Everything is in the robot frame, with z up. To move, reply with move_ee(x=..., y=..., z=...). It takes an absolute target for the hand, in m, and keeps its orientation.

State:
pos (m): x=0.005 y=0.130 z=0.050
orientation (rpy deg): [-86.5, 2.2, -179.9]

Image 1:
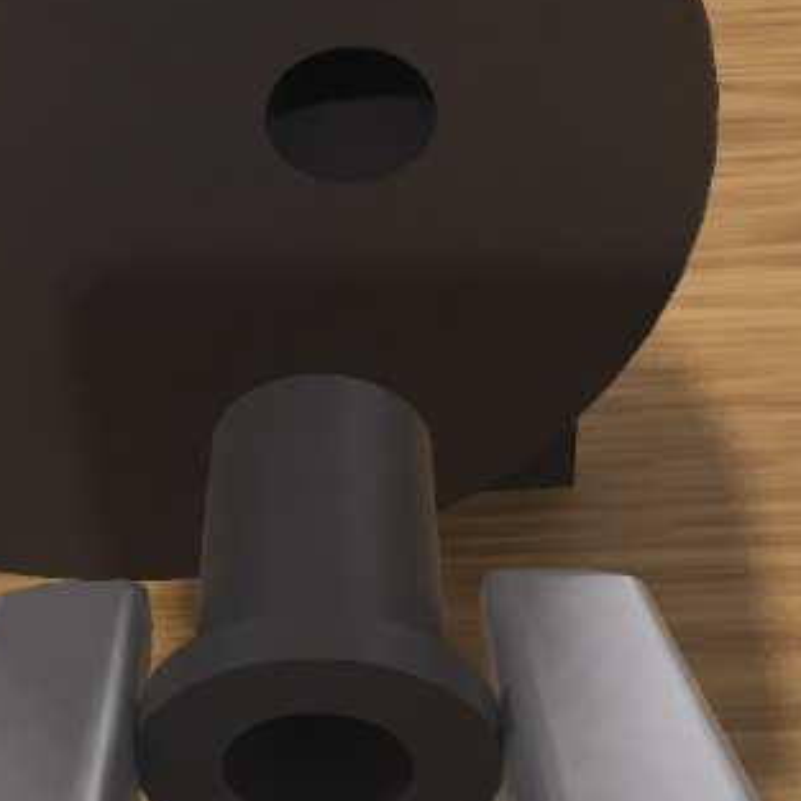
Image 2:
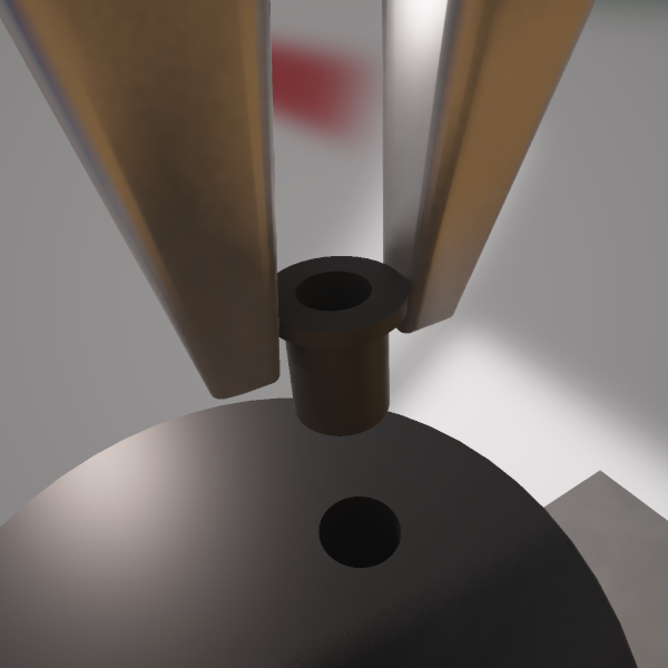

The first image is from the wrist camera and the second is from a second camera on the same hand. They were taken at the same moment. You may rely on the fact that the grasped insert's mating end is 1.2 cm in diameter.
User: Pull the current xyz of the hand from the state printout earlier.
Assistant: x=0.005 y=0.130 z=0.050

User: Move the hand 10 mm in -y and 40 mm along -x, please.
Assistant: move_ee(x=-0.035, y=0.120, z=0.050)
